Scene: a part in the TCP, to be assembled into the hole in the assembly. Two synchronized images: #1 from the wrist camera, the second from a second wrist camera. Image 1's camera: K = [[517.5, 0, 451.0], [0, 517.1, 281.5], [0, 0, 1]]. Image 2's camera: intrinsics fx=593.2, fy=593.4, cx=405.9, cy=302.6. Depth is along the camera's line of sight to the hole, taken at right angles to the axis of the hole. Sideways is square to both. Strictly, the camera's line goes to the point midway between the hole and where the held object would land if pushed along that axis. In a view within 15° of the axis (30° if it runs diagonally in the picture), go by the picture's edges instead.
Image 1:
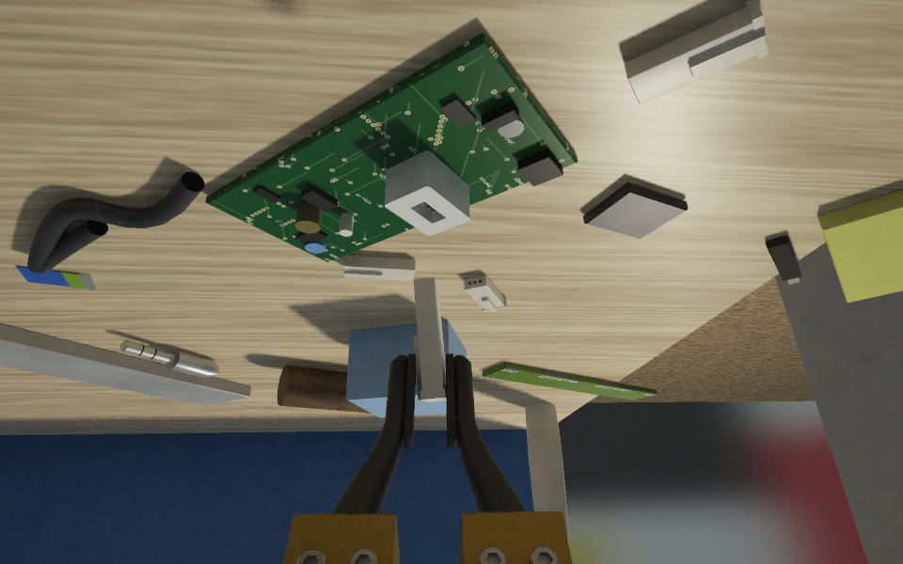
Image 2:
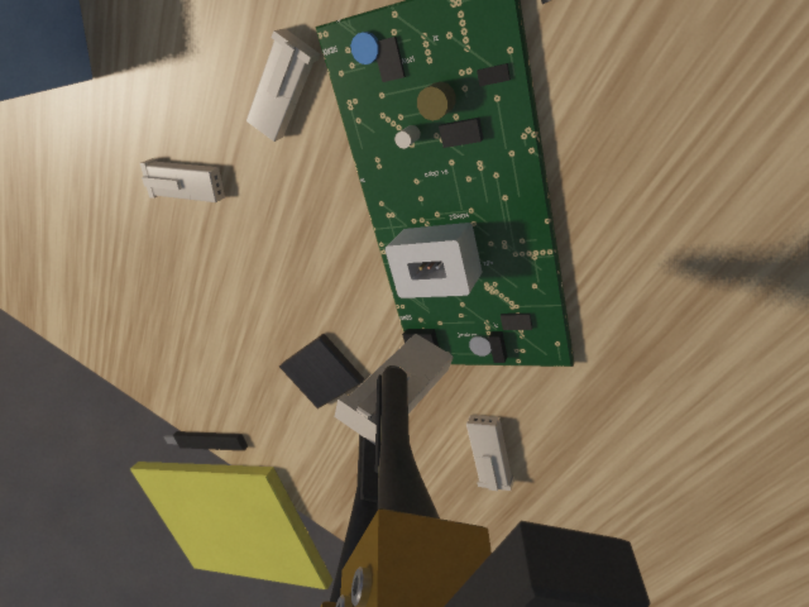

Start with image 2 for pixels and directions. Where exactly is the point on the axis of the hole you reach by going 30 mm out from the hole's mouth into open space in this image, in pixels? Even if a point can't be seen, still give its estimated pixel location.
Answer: [380, 327]
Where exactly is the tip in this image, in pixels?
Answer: [432, 351]
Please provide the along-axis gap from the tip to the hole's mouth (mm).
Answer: 28.8
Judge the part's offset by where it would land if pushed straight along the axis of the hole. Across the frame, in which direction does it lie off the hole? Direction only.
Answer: right
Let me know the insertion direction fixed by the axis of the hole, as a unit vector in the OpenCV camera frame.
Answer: [0.38, -0.48, 0.79]
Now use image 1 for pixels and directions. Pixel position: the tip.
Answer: [426, 283]
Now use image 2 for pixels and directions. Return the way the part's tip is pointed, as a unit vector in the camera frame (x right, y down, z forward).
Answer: [0.53, -0.45, 0.71]
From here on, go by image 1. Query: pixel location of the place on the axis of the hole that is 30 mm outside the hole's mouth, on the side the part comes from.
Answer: [429, 308]
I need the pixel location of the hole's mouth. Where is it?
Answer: [428, 213]
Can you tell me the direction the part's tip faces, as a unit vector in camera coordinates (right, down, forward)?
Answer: [-0.09, -0.96, 0.28]
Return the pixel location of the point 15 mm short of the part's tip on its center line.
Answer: [431, 343]
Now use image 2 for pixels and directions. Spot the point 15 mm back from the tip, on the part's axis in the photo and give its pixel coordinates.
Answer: [396, 387]
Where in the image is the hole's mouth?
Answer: [426, 270]
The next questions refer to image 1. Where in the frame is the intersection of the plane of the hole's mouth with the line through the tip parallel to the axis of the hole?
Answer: [425, 186]
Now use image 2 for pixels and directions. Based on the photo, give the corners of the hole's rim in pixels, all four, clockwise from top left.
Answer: [406, 263], [442, 260], [447, 278], [411, 280]
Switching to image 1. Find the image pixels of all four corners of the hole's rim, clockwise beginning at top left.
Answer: [410, 207], [424, 201], [446, 218], [432, 223]
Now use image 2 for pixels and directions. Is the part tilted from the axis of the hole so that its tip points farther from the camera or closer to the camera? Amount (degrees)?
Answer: 5.3° closer
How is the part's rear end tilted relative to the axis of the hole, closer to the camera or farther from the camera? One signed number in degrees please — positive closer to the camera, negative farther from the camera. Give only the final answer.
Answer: -5.3
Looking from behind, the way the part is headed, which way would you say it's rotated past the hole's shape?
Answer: Clockwise.
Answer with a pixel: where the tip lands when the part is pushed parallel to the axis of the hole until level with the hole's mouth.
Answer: [469, 292]
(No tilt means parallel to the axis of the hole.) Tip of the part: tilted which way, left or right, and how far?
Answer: 8.4° to the right
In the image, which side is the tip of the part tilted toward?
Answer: Right
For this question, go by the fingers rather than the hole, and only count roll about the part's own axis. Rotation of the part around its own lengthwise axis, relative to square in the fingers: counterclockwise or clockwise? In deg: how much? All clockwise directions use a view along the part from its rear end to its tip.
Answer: 6.4° counterclockwise
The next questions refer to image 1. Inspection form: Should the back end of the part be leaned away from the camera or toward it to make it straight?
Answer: The back end should be leaned 9.0° toward the camera.
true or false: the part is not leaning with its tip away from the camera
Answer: true
